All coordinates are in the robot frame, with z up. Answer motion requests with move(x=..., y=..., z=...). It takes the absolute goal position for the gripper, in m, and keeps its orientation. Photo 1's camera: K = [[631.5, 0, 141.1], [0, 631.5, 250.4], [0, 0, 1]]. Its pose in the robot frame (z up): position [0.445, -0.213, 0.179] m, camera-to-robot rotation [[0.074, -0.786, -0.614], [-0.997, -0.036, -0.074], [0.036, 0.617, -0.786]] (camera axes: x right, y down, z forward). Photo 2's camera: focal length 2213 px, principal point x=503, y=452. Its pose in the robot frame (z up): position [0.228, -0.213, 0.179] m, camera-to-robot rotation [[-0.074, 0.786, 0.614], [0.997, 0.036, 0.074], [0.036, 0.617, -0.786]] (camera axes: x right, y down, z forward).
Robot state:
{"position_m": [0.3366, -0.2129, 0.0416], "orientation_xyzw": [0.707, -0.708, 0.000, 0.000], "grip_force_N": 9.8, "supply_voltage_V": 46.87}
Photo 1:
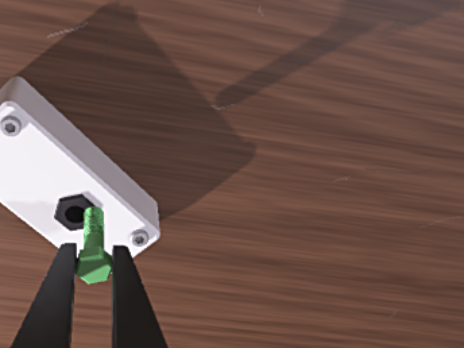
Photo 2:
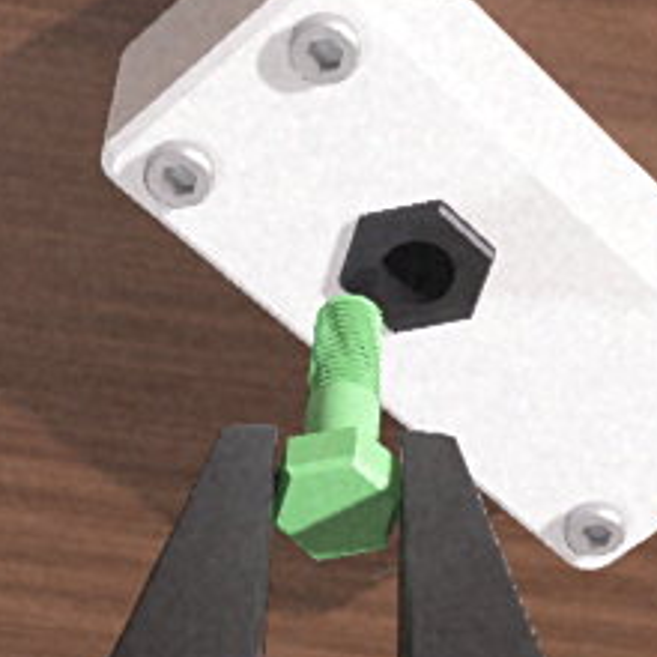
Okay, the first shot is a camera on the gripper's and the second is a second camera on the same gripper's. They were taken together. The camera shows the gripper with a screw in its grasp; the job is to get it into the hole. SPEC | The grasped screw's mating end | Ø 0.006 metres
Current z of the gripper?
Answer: 0.0416 m
